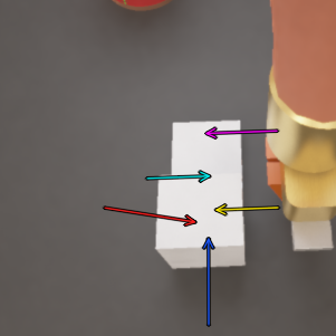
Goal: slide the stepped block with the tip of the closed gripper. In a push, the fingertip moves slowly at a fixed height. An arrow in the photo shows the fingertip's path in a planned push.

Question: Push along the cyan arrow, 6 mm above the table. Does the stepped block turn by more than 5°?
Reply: Yes.

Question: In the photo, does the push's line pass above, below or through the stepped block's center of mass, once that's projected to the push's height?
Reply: Above it

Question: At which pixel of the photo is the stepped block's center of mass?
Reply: (205, 205)

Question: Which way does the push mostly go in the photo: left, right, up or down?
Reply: right

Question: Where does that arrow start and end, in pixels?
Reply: From (147, 178) to (209, 176)
